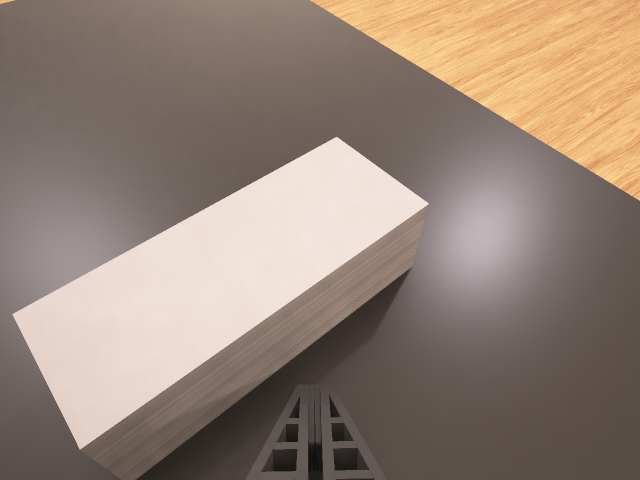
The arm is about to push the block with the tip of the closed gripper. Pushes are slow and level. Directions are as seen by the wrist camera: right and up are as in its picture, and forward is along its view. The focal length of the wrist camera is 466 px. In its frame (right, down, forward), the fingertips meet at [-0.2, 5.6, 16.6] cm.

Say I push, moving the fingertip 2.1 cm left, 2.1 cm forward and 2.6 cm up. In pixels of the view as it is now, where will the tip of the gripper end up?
[262, 314]

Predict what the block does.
It slides along with almost no turn.

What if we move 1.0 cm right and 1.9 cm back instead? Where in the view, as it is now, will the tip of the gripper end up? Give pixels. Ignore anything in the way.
[347, 417]

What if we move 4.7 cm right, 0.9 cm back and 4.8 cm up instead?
[453, 264]

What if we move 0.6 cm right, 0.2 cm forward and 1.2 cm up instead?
[331, 362]

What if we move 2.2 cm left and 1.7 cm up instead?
[252, 349]

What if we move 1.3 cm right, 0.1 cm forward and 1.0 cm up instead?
[350, 367]

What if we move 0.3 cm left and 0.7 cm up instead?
[306, 375]

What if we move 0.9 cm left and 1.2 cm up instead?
[290, 364]
